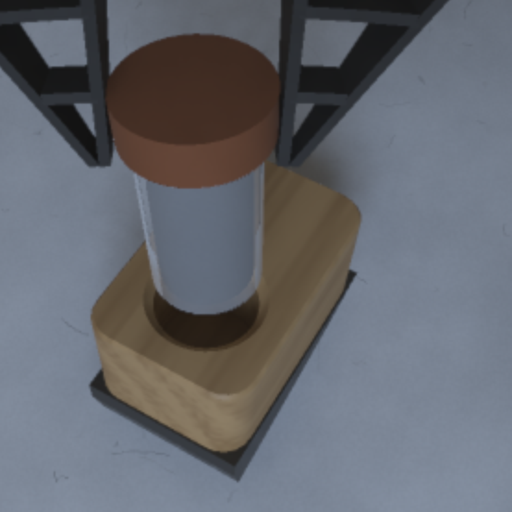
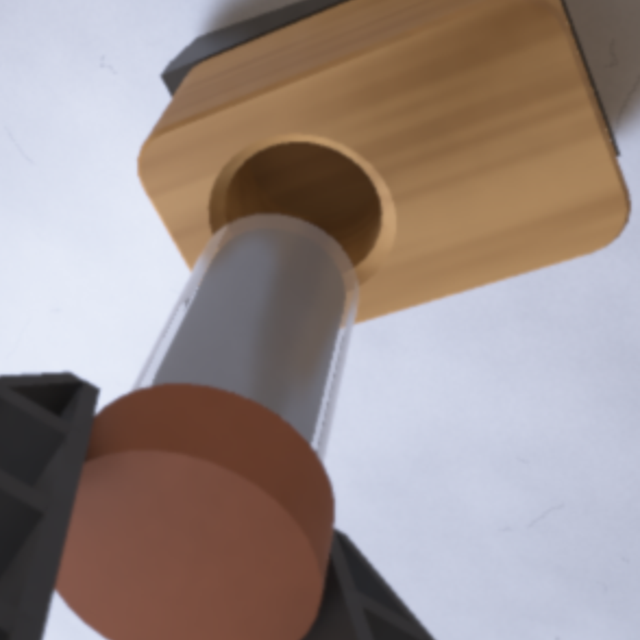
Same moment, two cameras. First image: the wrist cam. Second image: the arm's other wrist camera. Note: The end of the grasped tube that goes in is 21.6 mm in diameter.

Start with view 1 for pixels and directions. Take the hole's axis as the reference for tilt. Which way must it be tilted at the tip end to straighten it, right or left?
left
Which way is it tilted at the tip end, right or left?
right
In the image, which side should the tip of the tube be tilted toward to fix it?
Left
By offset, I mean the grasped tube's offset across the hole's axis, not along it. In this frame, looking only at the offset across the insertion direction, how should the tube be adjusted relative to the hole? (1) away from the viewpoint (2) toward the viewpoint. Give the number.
1
